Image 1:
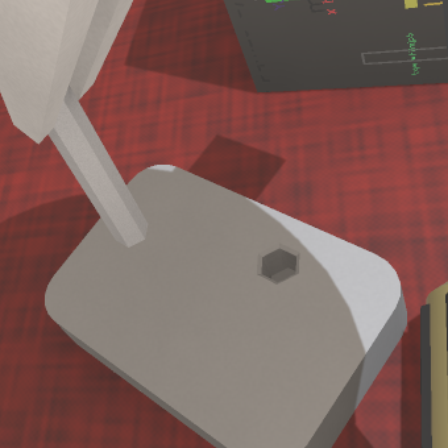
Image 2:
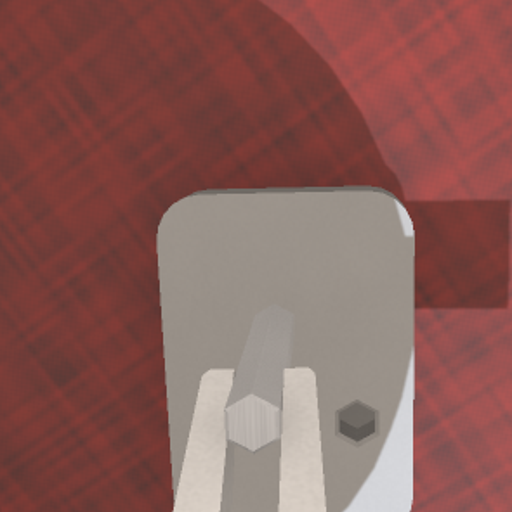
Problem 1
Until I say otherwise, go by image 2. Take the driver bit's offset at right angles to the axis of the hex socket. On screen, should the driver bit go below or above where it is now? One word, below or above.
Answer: below
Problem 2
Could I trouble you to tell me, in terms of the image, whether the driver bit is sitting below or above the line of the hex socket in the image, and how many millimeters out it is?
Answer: Above, 22.7 mm
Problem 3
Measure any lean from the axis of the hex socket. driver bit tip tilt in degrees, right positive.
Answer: -1.9
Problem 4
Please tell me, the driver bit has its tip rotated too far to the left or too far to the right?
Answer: Too far to the left.
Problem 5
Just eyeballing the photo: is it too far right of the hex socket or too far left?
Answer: It's too far left.
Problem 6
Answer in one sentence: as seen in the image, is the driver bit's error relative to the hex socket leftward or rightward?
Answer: Its error is leftward.
